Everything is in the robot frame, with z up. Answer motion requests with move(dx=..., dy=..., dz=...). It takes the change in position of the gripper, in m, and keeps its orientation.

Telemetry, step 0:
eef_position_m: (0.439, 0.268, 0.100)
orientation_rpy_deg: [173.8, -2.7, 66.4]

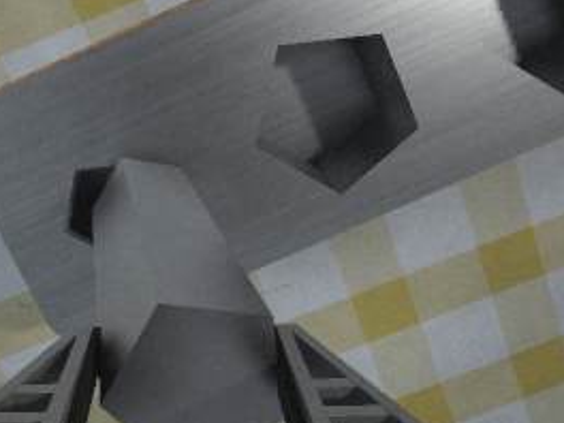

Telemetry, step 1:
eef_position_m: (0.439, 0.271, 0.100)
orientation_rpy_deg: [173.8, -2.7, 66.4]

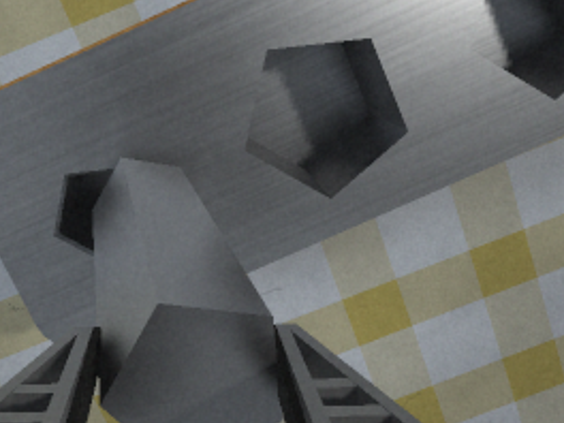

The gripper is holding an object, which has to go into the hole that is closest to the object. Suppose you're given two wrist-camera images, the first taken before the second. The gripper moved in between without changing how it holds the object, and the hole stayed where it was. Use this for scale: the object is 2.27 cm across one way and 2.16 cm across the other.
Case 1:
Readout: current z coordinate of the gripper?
0.100 m
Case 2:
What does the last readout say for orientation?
[173.8, -2.7, 66.4]
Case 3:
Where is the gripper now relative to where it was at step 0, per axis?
(0.000, 0.003, 0.000)
